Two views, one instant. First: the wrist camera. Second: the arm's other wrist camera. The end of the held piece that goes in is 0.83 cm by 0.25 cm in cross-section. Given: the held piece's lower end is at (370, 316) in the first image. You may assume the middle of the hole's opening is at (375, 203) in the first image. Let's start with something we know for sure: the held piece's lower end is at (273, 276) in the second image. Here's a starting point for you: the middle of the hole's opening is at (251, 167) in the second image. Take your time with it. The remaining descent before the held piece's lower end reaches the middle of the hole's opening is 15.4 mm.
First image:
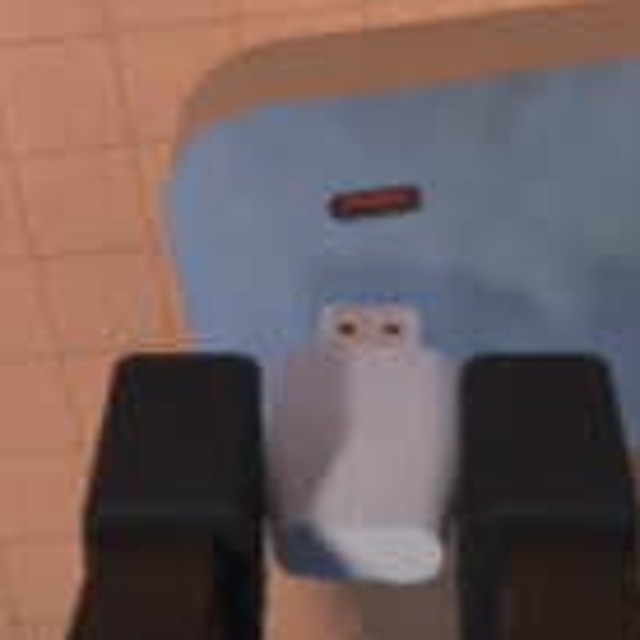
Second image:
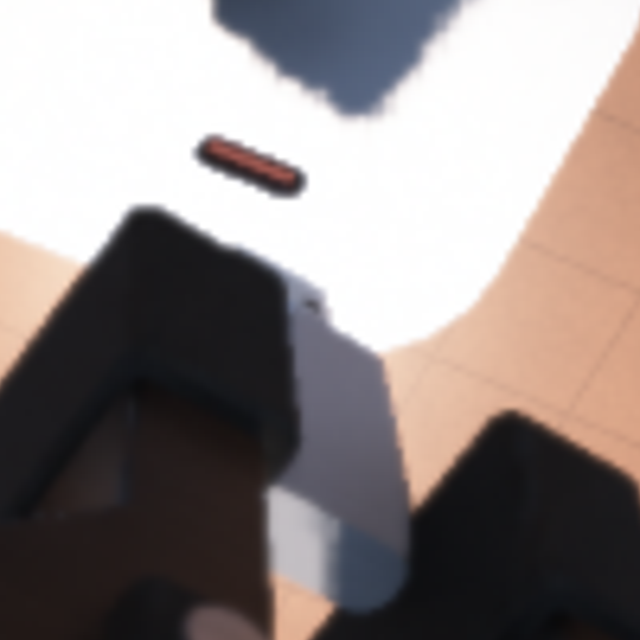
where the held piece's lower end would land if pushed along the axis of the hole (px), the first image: (370, 210)
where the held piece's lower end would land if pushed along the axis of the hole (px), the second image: (262, 163)
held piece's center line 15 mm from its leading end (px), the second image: (291, 420)
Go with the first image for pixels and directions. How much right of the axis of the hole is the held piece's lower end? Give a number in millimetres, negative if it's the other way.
-1
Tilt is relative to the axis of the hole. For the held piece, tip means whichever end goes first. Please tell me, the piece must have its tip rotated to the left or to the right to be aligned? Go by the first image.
To the left.
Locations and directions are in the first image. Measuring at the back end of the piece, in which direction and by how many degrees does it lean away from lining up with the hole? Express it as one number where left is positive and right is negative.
+2.3°
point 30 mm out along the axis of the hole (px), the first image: (378, 432)
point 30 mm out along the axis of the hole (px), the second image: (271, 413)
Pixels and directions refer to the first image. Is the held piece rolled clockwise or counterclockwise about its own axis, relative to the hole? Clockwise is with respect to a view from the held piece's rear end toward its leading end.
clockwise
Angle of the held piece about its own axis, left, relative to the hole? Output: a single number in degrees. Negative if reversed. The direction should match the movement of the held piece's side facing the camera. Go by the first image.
-8.4
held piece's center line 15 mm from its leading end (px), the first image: (363, 441)
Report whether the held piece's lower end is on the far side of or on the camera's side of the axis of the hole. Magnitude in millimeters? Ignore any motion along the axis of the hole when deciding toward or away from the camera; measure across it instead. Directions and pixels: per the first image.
1 mm to the far side
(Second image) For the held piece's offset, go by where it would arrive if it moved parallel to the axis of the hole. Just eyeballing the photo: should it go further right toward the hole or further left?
It should go further left.
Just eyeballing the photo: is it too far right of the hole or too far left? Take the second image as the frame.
It's too far right.
